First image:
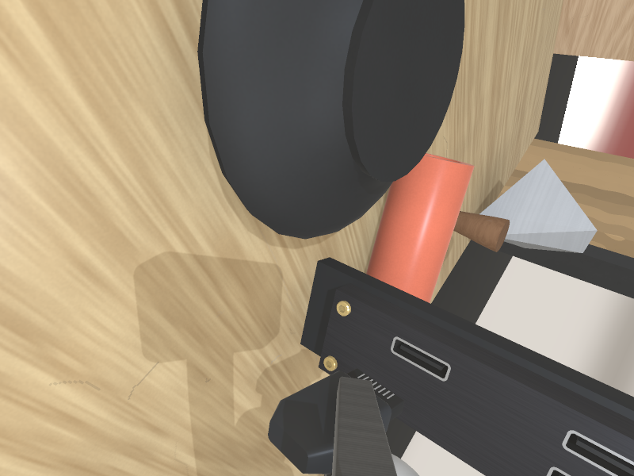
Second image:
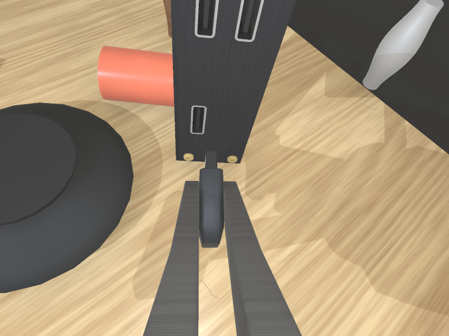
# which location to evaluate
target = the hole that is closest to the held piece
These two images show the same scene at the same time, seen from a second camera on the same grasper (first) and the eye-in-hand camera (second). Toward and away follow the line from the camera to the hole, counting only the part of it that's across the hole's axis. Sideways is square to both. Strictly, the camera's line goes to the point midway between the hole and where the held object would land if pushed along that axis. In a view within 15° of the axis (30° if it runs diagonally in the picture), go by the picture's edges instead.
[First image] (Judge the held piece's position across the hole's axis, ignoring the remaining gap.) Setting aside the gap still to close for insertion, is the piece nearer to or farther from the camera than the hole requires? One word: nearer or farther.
farther

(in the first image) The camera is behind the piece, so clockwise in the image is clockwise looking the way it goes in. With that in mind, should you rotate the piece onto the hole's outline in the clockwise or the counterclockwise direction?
Rotate it in the clockwise direction.

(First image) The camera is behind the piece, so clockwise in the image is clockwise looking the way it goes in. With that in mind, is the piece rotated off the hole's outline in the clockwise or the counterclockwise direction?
It's rotated off in the counterclockwise direction.

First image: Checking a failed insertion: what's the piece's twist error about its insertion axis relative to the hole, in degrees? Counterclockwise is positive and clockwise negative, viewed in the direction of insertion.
2.2°

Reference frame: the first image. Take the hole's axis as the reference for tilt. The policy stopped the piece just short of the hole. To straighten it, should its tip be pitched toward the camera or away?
Its tip should be pitched away from the camera.

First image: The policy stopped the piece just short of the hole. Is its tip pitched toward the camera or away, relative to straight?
Its tip is pitched toward the camera.

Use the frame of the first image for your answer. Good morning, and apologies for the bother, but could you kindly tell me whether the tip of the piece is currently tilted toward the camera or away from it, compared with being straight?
Toward

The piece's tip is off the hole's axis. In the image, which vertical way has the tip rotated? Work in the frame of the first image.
Down

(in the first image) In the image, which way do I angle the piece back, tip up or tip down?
Tip up

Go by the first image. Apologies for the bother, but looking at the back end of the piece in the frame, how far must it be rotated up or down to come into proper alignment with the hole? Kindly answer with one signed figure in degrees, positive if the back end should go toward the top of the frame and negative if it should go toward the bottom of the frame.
-6.3°
